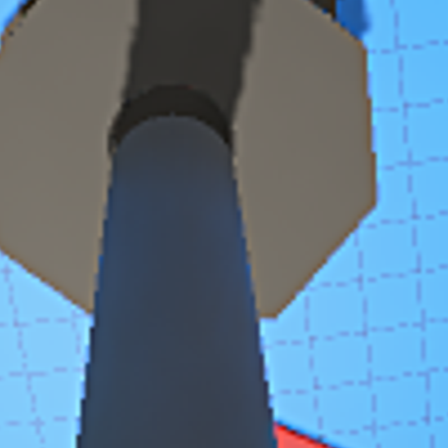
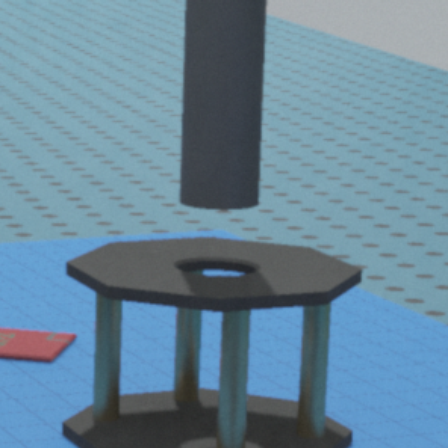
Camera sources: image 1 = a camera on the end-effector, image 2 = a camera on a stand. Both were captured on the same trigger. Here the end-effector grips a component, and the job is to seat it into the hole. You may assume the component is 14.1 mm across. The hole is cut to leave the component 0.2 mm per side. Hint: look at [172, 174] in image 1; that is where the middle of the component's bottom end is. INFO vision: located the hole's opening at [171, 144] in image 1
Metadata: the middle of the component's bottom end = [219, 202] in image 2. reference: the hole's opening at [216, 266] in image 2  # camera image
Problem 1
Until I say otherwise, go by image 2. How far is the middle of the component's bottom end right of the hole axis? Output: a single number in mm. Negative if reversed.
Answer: 0
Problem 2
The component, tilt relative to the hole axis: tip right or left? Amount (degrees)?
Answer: 0°
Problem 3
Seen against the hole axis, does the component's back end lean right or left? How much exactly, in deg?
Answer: 0°
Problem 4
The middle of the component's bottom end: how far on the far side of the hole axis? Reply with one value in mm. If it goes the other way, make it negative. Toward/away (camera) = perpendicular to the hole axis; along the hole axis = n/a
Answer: 0
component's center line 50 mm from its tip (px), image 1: [175, 385]
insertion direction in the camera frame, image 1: [0.00, -0.20, 0.98]
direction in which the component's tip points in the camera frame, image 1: [-0.01, -0.20, 0.98]
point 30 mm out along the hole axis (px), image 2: [223, 100]
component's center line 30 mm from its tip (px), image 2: [224, 34]
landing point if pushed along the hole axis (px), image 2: [216, 266]
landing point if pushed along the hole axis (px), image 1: [172, 143]
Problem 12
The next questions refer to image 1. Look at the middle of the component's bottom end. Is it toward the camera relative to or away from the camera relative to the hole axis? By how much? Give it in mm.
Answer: 0 mm
